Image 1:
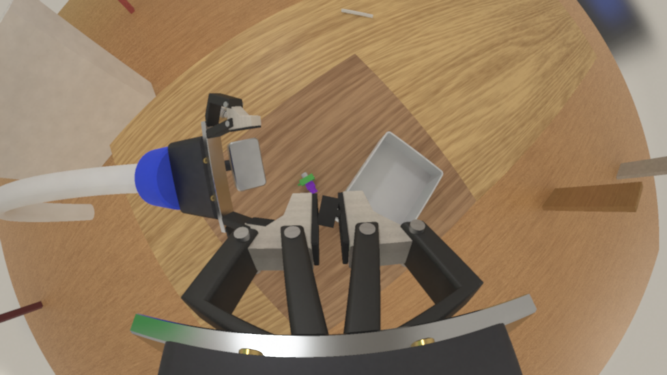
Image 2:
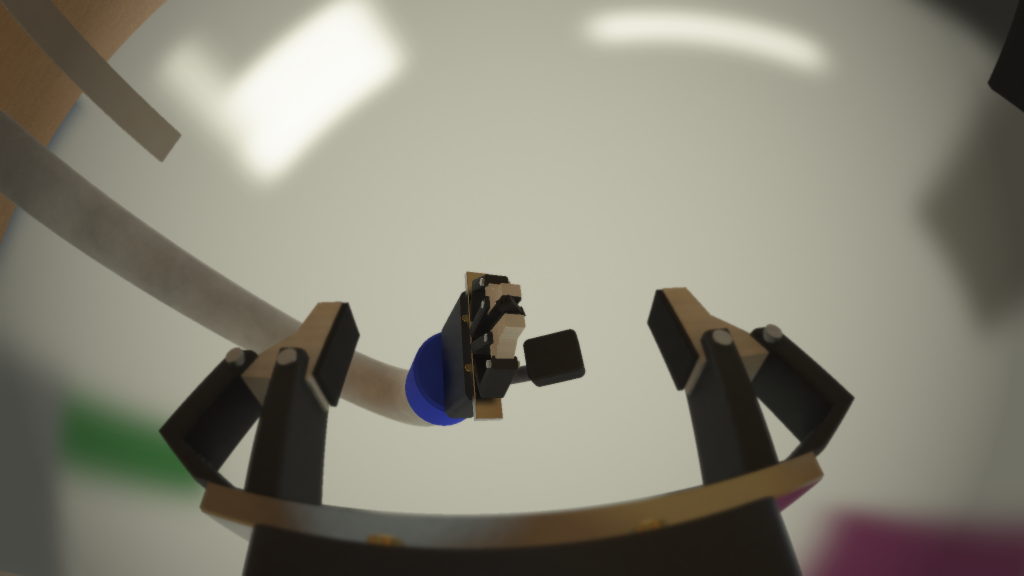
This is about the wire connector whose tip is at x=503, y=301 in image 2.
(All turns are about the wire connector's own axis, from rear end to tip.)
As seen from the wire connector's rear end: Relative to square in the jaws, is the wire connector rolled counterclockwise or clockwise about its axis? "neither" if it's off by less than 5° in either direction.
Clockwise
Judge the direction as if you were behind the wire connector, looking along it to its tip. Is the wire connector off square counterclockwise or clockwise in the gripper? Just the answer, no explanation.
Clockwise
